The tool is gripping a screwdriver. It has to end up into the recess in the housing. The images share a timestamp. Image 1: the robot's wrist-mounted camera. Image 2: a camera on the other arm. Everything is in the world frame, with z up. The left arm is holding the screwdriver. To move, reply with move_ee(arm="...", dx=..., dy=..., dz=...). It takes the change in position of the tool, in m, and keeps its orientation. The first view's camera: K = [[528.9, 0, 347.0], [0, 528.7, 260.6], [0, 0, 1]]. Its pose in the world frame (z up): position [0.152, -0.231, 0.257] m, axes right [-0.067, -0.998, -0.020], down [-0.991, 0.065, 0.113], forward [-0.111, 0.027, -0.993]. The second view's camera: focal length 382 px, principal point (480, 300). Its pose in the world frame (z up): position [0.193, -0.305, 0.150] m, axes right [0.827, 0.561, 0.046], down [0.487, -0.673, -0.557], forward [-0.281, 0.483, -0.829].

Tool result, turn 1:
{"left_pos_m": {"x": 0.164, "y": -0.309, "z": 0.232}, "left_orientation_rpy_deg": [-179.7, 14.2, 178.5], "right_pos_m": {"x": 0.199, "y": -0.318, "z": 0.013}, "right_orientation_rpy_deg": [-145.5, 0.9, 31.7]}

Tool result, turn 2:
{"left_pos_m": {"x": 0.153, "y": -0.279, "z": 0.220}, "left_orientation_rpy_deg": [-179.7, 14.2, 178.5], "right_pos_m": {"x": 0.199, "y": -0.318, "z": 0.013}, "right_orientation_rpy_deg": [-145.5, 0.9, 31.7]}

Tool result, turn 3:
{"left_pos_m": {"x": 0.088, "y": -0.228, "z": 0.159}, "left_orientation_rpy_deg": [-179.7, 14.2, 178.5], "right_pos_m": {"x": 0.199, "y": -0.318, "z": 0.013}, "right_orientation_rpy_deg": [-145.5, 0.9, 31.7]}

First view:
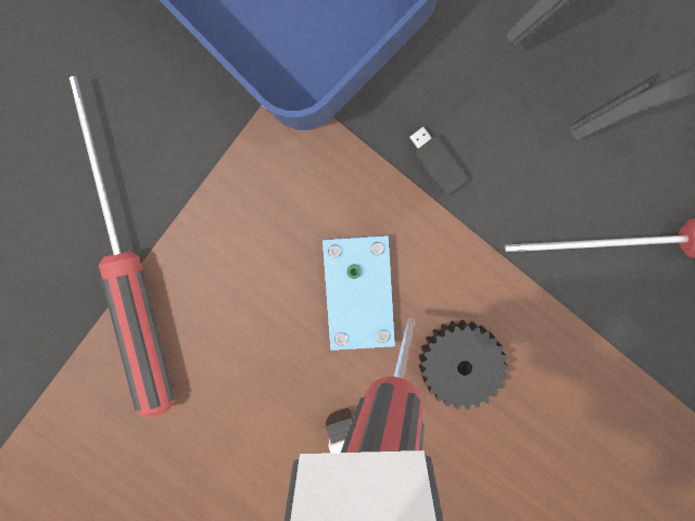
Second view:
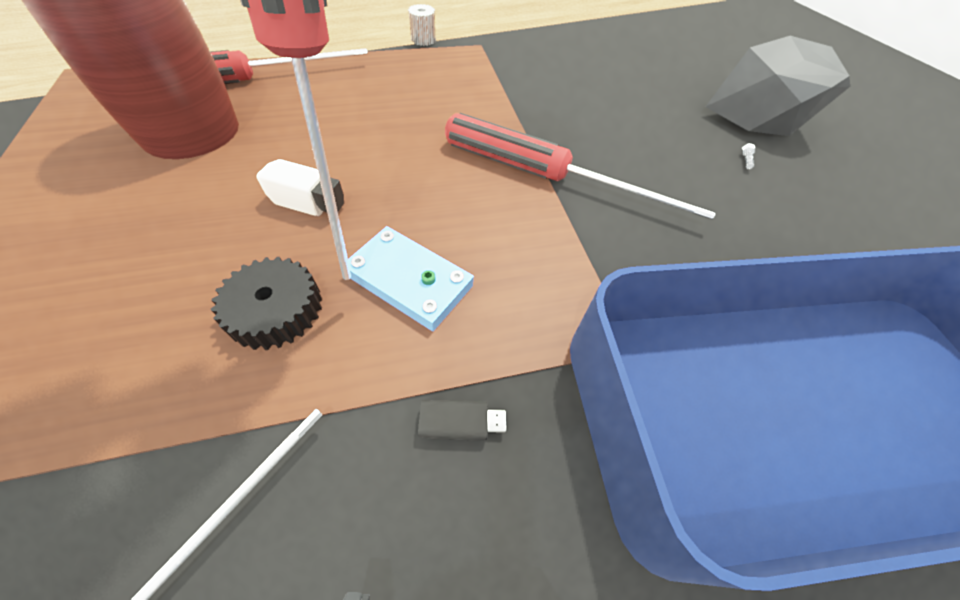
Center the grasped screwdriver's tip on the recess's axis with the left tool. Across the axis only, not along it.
move_ee(arm="left", dx=0.023, dy=0.025, dz=0.000)

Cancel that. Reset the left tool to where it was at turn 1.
move_ee(arm="left", dx=0.076, dy=-0.081, dz=0.073)

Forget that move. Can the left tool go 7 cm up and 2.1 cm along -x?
move_ee(arm="left", dx=-0.021, dy=0.000, dz=0.070)

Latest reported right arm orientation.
[-145.5, 0.9, 31.7]
